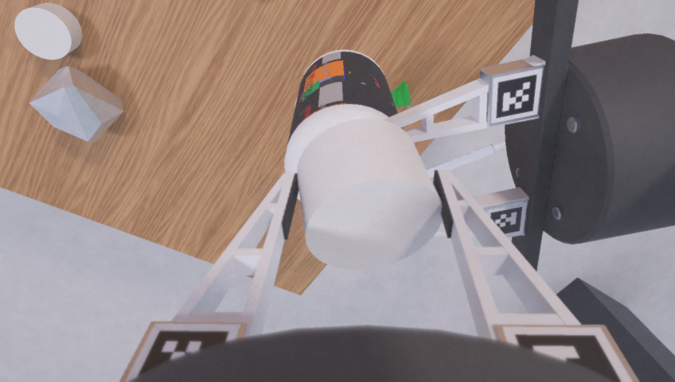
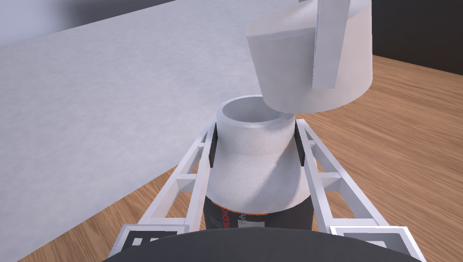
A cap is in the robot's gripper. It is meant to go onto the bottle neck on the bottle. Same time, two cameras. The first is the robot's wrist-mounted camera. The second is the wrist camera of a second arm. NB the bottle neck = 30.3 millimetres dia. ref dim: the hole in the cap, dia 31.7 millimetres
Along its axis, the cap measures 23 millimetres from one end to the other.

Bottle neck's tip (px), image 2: (254, 108)
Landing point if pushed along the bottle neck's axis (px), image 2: (311, 111)
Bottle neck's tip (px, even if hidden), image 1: (349, 206)
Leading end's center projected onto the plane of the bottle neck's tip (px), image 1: (355, 152)
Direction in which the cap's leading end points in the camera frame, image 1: [-0.15, -0.72, 0.68]
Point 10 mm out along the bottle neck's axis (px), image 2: (254, 82)

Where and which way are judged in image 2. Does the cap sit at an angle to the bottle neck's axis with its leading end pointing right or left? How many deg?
12.3° right

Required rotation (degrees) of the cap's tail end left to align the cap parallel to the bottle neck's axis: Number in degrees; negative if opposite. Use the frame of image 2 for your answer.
-12.3

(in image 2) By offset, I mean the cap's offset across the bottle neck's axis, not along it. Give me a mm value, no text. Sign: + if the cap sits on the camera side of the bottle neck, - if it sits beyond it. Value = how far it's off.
2.8

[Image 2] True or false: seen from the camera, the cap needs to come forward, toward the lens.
False
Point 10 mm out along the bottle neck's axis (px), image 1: (350, 224)
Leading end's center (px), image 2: (313, 85)
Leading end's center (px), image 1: (357, 168)
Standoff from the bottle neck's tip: 9.8 mm

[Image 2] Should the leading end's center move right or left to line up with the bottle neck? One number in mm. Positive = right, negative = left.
-20.6
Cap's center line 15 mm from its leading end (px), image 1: (367, 205)

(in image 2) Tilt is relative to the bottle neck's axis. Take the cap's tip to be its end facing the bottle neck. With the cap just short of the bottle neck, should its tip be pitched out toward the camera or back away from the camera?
Out toward the camera

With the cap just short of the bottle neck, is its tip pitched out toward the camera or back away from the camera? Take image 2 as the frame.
Back away from the camera

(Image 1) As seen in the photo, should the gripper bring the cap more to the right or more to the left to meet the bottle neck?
It should bring it more to the left.

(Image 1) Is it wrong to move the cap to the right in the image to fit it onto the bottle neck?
Yes

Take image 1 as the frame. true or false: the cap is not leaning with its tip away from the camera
true

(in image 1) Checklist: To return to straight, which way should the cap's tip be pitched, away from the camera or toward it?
The tip should be pitched 12.5° away from the camera.
